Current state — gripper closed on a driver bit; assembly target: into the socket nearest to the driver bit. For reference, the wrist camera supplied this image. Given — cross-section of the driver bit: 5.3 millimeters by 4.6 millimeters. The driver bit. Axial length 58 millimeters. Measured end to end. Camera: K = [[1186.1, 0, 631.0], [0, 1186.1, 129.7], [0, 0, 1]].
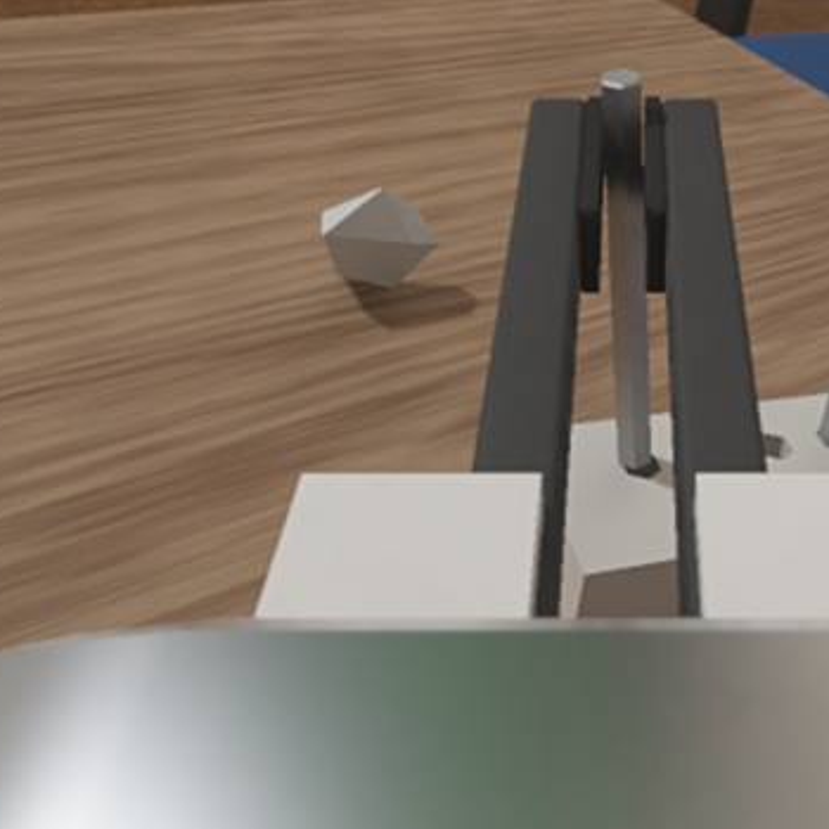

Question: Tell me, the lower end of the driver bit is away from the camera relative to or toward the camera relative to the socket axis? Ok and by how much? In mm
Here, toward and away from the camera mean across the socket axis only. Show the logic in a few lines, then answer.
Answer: Bottom at (634, 457), socket at (640, 464)
Gap along the axis ≈ 0.6 mm
Pushed straight in, it lands at (634, 460)
Its miss has a component of 2.3 px away from the camera
Scale that way ≈ 4.83 px/mm
Offset = 2.3 / 4.83 = 0.5 mm
So: 0.5 mm away
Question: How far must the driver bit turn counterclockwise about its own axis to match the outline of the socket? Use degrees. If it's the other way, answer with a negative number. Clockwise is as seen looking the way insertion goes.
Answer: 21
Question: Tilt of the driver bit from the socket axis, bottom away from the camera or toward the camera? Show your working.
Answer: If it were straight, the driver bit would be seen about 50° from end-on
It's seen about 47° from end-on
Its upper end leans 50 - 47 = 3° toward the camera, so its bottom points away from the camera
So: Away
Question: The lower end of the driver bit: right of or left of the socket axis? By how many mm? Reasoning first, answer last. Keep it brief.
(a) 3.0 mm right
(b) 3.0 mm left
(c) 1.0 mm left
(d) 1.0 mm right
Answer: Bottom at (634, 457), socket at (640, 464)
Gap along the axis ≈ 0.6 mm
Pushed straight in, it lands at (634, 460)
Its miss has a component of 7.5 px left
Scale that way ≈ 7.27 px/mm
Offset = 7.5 / 7.27 = 1.0 mm
So: c
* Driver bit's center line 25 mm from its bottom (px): (629, 308)
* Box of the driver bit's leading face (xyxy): [618, 445, 651, 470]
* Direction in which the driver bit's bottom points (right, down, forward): [0.03, 0.89, 0.46]
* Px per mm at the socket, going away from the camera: 4.8
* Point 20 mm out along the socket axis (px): (666, 346)
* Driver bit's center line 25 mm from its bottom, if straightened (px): (667, 306)
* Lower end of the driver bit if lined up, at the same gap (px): (641, 461)
